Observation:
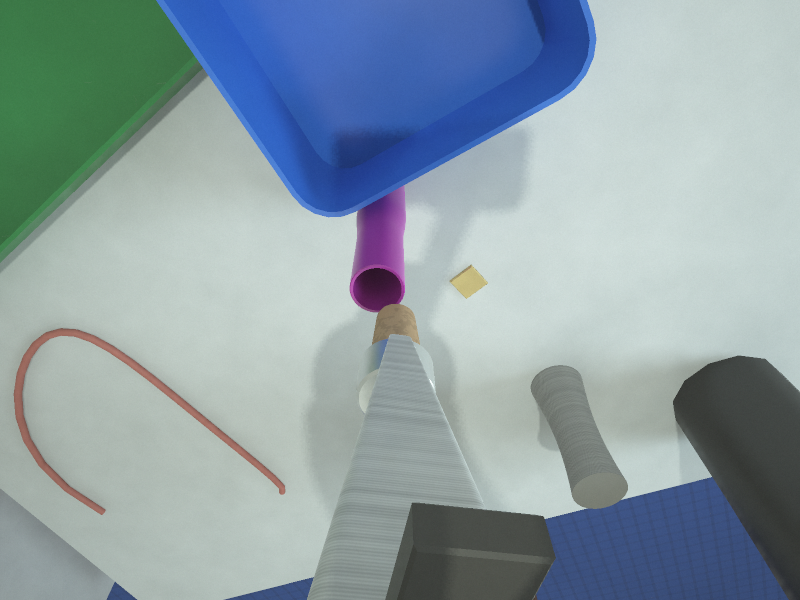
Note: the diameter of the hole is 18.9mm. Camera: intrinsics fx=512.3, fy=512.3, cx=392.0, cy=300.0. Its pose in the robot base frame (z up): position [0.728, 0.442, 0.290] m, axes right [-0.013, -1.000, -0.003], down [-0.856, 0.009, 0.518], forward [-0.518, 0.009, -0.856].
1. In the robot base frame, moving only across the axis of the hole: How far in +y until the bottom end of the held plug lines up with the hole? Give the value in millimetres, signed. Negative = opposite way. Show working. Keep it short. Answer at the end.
Move right ≈ -7.5 mm, along [-0.04, -1.00, 0.00]
Move away from the camera ≈ -12.3 mm, along [-1.00, 0.04, 0.00]
y: -7.5 × -1.0 + -12.3 × 0.04 = 7.0 mm
Final answer: 7.0

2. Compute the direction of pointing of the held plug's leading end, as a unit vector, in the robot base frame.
[0.00, 0.00, -1.00]

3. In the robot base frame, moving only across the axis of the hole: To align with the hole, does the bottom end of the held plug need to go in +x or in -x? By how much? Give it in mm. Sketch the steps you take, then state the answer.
Move right ≈ -7.5 mm, along [-0.04, -1.00, 0.00]
Move away from the camera ≈ -12.3 mm, along [-1.00, 0.04, 0.00]
x: -7.5 × -0.04 + -12.3 × -1.0 = 12.6 mm
Final answer: +x, 12.6 mm

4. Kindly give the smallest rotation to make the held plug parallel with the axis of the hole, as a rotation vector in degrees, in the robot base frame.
[0, 0, 0]

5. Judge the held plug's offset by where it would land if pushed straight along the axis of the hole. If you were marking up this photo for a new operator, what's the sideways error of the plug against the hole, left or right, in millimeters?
Right, 7.5 mm

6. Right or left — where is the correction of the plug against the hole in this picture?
Left

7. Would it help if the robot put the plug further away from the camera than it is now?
No

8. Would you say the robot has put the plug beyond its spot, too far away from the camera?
Yes

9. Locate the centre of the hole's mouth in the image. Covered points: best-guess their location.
[377, 289]

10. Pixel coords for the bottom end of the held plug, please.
[395, 320]

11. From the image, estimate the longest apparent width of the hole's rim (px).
49 px

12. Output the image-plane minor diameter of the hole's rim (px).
42 px

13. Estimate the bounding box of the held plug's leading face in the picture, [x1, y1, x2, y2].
[376, 303, 415, 336]

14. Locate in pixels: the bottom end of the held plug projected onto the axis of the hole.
[377, 293]

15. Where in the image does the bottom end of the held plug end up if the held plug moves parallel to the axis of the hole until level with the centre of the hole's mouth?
[395, 316]
